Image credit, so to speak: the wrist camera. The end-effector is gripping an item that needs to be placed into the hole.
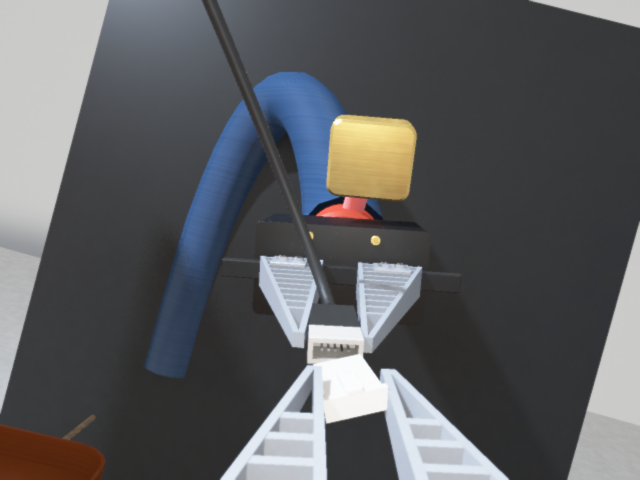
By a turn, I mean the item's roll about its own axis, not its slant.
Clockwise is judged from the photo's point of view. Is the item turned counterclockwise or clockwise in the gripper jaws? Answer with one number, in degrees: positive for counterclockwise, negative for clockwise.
+13.8
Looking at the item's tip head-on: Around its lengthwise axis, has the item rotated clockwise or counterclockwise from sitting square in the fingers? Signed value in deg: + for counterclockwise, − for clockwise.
-13.8
